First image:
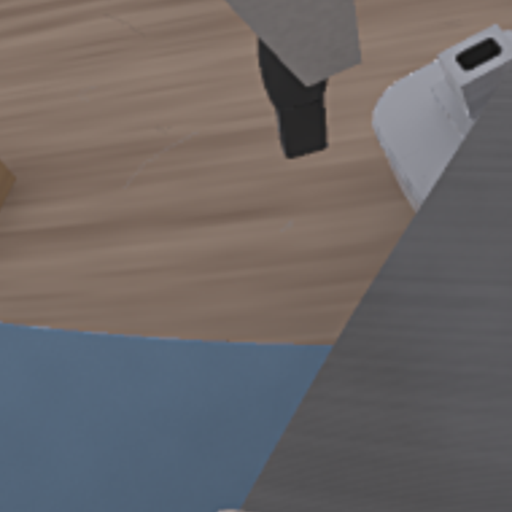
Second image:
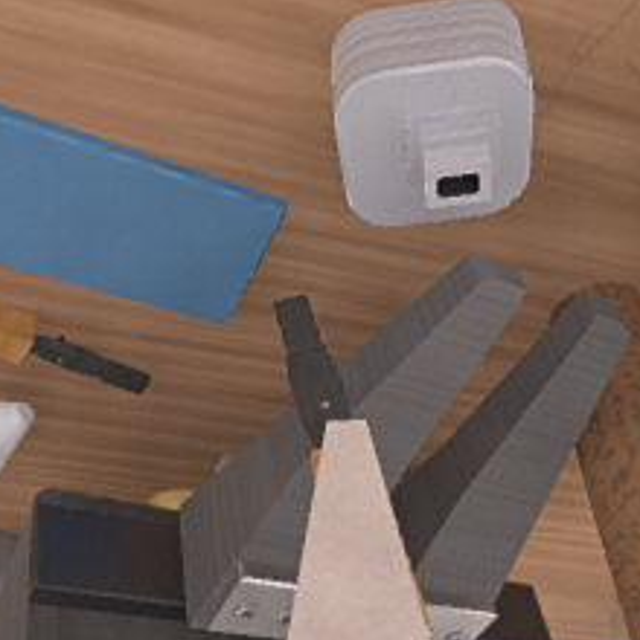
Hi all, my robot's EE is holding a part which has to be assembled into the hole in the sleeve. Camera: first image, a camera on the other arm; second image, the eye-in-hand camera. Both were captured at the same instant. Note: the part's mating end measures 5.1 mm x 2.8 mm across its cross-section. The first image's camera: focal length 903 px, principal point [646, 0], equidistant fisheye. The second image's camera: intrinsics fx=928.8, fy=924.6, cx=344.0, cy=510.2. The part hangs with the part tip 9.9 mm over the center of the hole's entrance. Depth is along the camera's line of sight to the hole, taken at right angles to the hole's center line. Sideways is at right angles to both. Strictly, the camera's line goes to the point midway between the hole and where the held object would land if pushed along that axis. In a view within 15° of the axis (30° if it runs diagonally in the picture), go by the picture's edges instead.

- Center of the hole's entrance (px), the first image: [478, 54]
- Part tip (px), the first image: [304, 144]
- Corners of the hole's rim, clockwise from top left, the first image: [455, 56], [490, 37], [502, 51], [466, 71]
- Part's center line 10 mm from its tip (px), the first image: [297, 90]
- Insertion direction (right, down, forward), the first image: [0.05, 0.69, 0.72]
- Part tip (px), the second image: [290, 303]
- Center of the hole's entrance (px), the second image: [458, 185]
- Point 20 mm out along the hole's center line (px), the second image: [474, 294]
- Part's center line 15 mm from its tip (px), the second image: [318, 392]
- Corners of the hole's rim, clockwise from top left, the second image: [438, 179], [478, 174], [478, 192], [439, 197]
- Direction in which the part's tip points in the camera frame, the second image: [-0.28, -0.89, 0.36]
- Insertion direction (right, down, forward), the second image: [-0.04, -0.86, 0.51]
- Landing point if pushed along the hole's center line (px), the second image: [289, 252]
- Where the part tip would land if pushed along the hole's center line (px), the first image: [332, 193]
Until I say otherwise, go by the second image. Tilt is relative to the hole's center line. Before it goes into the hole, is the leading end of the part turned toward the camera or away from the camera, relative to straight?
toward
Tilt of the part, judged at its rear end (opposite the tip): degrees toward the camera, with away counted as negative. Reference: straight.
-9°
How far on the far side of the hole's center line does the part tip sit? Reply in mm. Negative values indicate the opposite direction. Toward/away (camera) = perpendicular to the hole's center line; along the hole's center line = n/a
+9
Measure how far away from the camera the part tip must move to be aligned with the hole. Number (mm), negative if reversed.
-9
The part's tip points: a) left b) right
a
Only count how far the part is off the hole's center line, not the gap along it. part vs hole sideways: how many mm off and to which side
24 mm, left
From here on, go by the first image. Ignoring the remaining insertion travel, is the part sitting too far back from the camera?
No.
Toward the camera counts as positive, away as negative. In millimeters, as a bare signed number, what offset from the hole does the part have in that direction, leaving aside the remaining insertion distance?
12
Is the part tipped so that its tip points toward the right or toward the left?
Its tip points toward the left.
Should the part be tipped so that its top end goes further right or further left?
left
